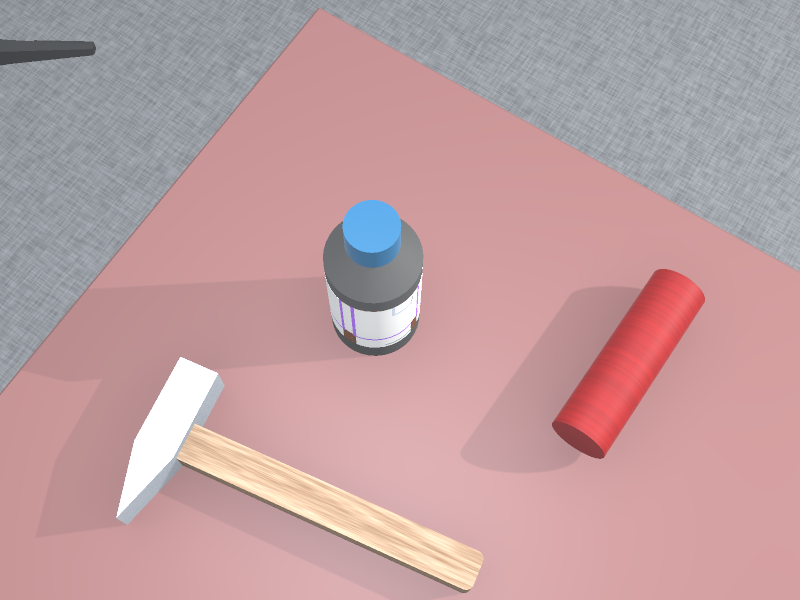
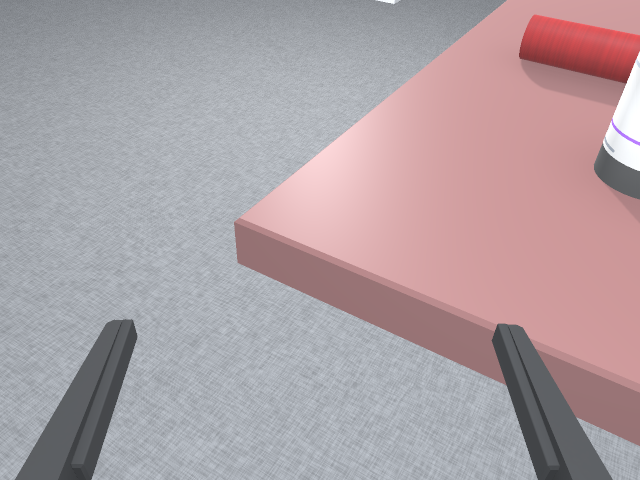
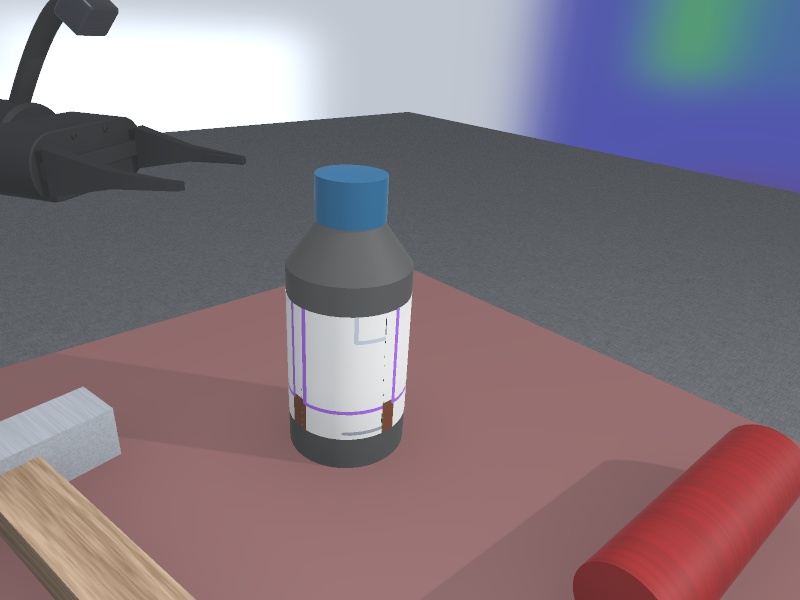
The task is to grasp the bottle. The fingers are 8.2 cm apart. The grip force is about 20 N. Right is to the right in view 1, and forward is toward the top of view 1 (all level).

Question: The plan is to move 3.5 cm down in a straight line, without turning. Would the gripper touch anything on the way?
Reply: Yes
